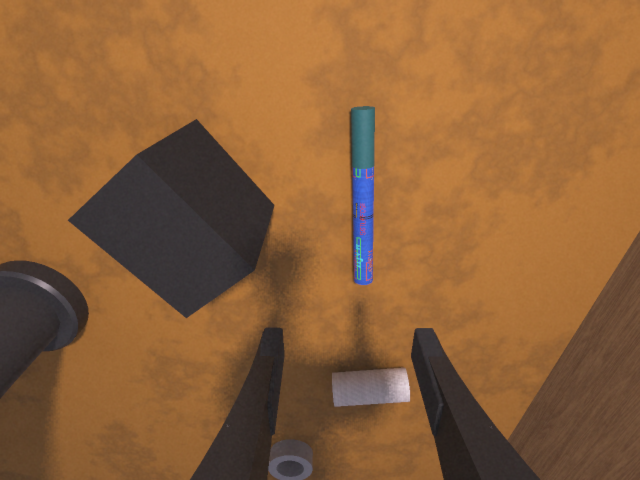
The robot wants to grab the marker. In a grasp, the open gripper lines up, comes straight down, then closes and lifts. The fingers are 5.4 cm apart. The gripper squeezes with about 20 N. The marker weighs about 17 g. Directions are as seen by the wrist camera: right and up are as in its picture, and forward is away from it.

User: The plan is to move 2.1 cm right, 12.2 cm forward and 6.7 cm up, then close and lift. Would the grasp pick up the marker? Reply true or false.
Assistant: false

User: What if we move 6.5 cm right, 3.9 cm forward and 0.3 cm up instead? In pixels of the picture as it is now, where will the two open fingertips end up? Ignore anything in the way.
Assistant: (414, 316) and (518, 316)

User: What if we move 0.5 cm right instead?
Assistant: (295, 342) and (423, 342)

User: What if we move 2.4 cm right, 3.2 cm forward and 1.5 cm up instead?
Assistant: (336, 296) and (443, 296)

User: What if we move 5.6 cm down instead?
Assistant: (283, 475) and (412, 476)
